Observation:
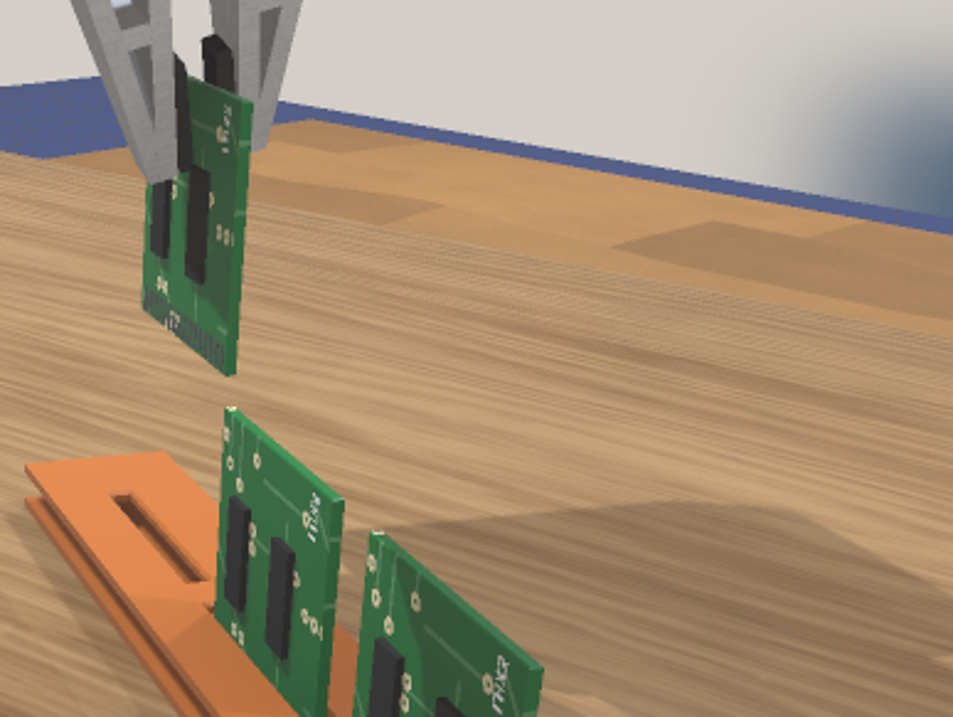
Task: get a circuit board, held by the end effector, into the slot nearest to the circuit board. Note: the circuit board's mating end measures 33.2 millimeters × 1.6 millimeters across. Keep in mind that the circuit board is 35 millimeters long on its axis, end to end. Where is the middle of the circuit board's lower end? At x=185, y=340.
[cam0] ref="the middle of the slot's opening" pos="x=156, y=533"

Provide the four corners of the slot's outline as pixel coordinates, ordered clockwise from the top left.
x=110, y=493, x=130, y=491, x=209, y=579, x=186, y=582
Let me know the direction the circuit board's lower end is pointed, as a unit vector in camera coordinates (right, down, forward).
[-0.05, 0.90, 0.43]
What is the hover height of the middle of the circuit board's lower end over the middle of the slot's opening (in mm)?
32.2
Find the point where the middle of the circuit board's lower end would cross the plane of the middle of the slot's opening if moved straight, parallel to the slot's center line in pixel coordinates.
x=177, y=553
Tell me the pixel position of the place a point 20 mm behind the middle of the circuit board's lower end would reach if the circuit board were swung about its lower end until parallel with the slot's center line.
x=191, y=195
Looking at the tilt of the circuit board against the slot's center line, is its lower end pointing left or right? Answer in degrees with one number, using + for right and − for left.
-0.7
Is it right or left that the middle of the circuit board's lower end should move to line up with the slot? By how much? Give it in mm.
3.2 mm left
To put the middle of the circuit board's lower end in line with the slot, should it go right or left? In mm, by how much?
3.2 mm left
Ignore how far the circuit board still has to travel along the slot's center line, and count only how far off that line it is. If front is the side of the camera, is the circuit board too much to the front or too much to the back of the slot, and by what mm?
Too much to the front, 7.2 mm.
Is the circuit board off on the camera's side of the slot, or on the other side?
the camera's side
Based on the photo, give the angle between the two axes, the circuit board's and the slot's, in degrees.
0.8
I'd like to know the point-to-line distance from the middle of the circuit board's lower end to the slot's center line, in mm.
7.8
